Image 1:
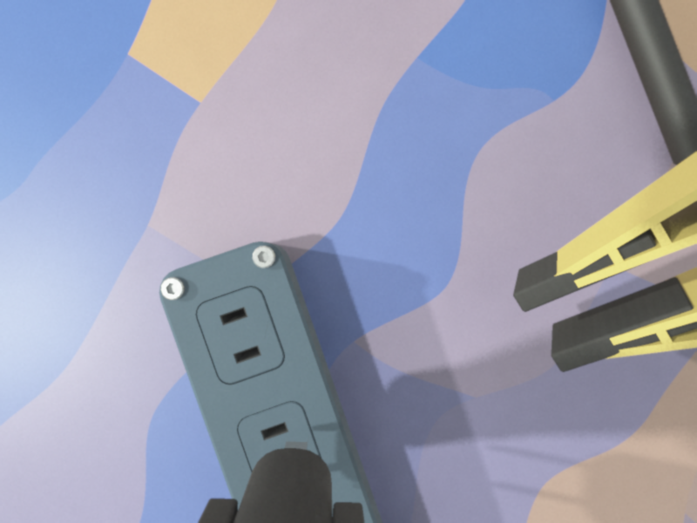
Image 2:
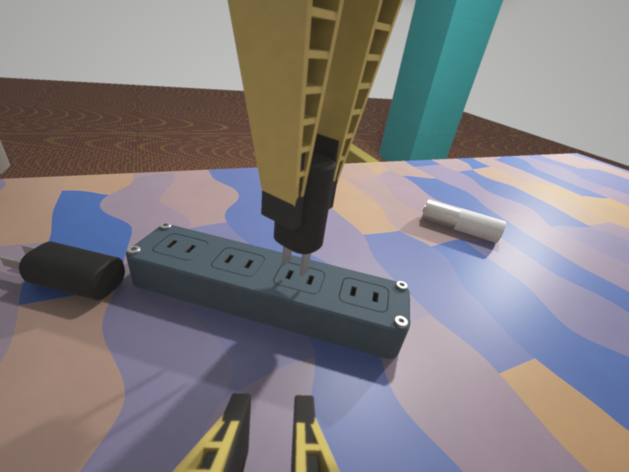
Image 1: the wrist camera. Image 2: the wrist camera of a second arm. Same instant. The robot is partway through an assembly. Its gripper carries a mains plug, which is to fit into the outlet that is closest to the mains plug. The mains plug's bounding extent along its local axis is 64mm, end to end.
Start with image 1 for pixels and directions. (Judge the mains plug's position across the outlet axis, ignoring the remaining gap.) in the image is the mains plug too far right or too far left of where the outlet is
too far right
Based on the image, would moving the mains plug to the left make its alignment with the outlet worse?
No
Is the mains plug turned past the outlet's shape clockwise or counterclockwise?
clockwise
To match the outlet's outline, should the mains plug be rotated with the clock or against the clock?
against
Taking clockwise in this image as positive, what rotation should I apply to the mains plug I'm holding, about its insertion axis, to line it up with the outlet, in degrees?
-22°
